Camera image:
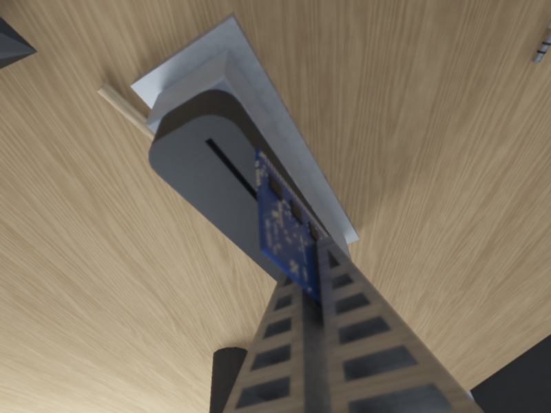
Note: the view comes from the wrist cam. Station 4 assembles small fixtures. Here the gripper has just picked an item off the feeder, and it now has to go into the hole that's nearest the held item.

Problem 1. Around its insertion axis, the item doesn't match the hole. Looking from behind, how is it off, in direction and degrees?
Counter-clockwise by 3°
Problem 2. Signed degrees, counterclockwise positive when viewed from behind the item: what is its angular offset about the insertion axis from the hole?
+3
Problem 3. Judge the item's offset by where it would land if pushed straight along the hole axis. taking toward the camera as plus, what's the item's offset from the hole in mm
-4.1 mm
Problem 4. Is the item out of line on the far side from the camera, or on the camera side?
On the far side from the camera, 4.1 mm.
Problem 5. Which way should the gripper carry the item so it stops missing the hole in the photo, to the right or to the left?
It should carry it to the left.
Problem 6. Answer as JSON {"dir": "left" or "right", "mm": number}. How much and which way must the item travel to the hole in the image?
{"dir": "left", "mm": 16.9}
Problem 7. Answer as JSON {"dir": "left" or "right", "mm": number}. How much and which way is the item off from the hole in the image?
{"dir": "right", "mm": 16.9}
